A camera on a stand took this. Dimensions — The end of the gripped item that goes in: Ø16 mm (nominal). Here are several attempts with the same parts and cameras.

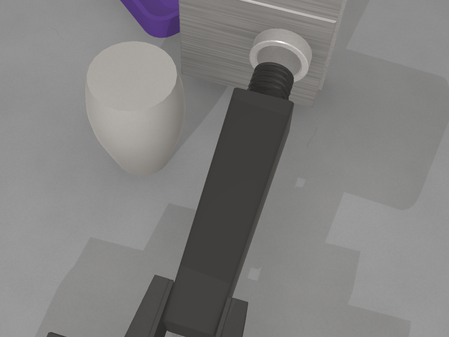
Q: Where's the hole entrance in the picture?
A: (278, 63)
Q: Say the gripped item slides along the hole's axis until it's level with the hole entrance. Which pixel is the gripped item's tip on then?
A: (278, 62)
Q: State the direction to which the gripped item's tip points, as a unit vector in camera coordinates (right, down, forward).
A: [0.29, -0.85, 0.43]

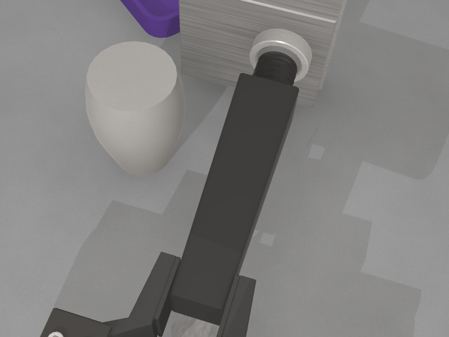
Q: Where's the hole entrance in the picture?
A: (278, 63)
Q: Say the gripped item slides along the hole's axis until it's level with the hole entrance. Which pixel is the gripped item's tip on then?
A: (278, 63)
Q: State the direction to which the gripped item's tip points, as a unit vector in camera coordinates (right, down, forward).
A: [0.29, -0.82, 0.50]

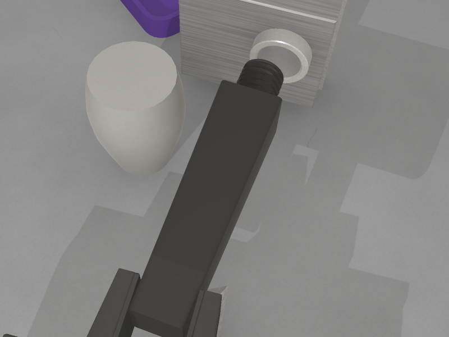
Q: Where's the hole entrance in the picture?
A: (278, 63)
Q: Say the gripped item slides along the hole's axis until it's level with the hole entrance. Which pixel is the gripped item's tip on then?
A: (271, 51)
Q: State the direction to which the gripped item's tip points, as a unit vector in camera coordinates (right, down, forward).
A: [0.34, -0.80, 0.50]

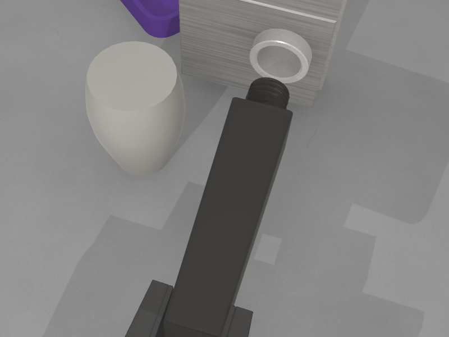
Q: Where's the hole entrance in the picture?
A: (278, 63)
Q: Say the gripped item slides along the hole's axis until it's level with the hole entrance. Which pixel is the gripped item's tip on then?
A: (277, 68)
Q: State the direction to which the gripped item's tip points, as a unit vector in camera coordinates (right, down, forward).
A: [0.26, -0.77, 0.58]

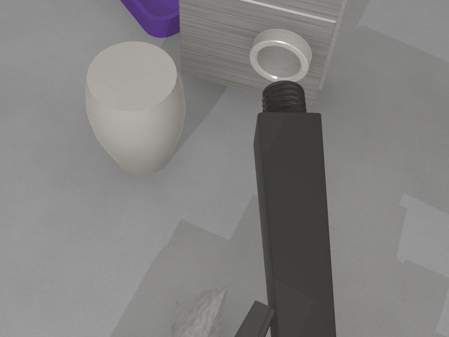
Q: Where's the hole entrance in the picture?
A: (278, 63)
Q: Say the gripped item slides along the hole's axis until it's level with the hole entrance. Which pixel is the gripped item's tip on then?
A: (291, 66)
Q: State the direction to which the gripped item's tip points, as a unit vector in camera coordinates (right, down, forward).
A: [-0.01, -0.86, 0.51]

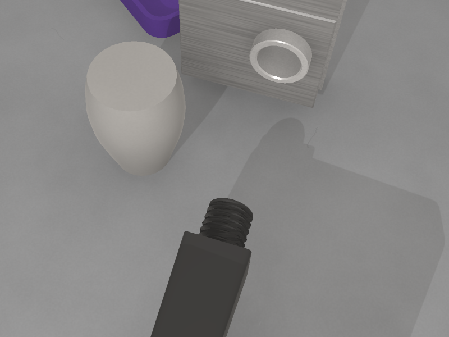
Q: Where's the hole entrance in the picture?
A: (278, 63)
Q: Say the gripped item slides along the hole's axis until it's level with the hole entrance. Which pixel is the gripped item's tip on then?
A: (277, 71)
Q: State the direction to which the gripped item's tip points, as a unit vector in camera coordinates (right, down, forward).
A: [0.29, -0.82, 0.50]

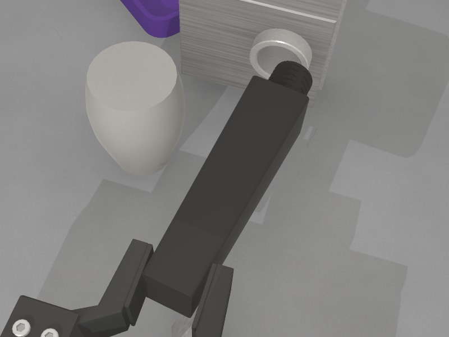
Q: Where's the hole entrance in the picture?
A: (278, 63)
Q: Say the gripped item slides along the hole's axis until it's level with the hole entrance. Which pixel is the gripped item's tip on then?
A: (295, 70)
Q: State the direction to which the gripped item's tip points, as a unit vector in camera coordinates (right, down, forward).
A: [0.43, -0.72, 0.54]

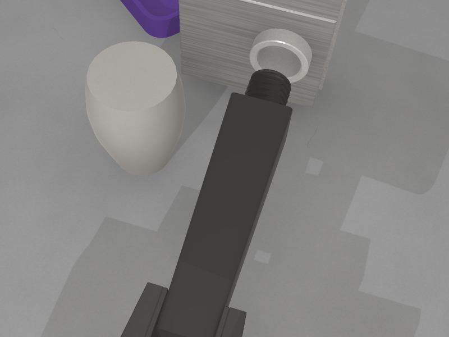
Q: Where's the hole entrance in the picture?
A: (278, 63)
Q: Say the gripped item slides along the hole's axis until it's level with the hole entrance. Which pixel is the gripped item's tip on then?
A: (278, 59)
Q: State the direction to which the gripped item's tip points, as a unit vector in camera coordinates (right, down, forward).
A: [0.29, -0.82, 0.50]
